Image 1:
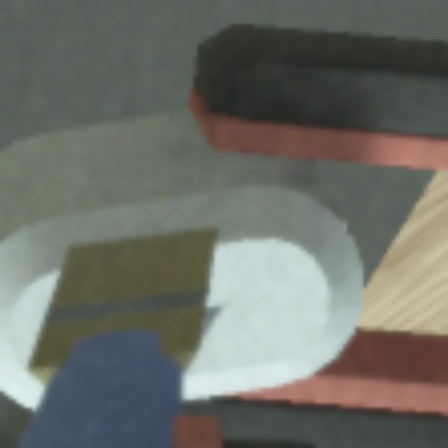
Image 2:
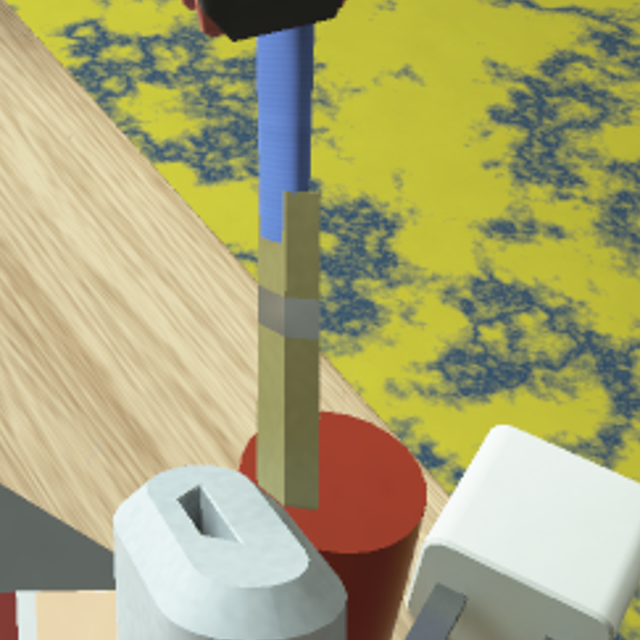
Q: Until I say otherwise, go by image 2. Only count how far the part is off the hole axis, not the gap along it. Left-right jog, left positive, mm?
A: 4.6 mm
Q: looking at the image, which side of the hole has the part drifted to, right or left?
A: right
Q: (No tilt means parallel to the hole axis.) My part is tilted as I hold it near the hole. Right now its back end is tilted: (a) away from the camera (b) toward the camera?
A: a
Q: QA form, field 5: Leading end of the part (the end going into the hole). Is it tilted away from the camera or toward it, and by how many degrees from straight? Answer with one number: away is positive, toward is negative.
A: -9°
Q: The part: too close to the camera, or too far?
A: Too far
